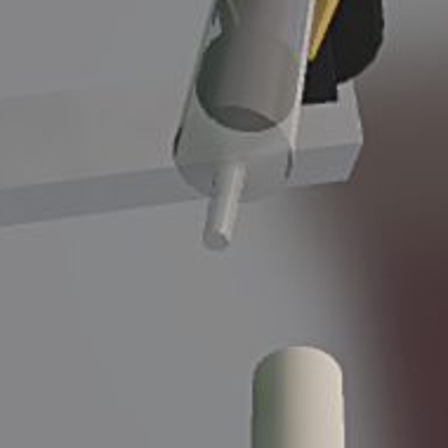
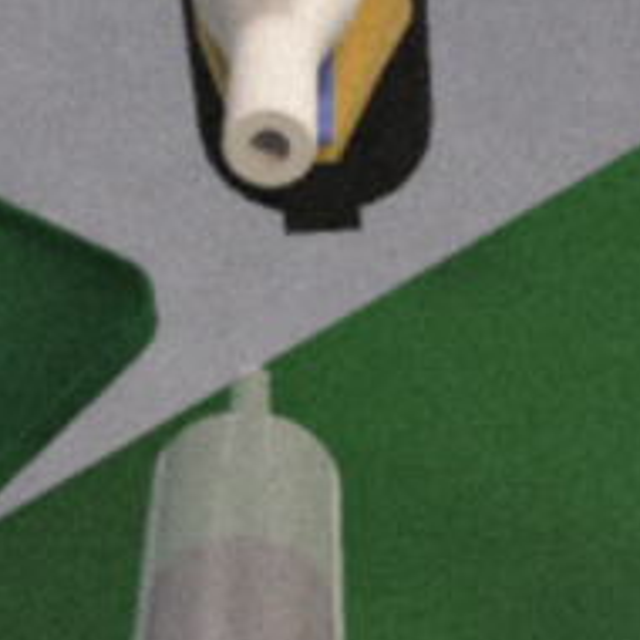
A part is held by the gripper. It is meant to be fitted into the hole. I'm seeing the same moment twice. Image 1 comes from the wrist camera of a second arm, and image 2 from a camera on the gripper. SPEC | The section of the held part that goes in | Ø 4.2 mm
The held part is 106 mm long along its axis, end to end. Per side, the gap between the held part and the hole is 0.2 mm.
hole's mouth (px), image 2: (269, 148)
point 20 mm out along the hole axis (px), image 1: (296, 263)
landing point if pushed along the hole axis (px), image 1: (204, 390)
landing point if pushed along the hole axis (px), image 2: (258, 232)
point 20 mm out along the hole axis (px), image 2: (264, 249)
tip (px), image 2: (251, 378)
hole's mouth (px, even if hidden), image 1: (297, 376)
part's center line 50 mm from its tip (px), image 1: (255, 44)

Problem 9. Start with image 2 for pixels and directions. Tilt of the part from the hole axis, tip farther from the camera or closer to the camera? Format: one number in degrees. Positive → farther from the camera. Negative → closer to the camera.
5
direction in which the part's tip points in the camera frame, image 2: [-0.03, -0.56, 0.83]
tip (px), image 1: (215, 241)
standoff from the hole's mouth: 27 mm

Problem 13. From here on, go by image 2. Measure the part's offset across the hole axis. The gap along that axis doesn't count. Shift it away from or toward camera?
Toward

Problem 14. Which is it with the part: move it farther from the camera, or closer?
Move it closer to the camera, 11 mm.
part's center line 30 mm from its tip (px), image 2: (242, 563)

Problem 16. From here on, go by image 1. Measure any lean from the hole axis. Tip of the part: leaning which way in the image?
Left

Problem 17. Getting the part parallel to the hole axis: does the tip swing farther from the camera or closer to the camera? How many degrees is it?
closer, 1°

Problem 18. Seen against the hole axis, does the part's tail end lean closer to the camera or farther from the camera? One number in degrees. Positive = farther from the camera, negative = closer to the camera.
-1
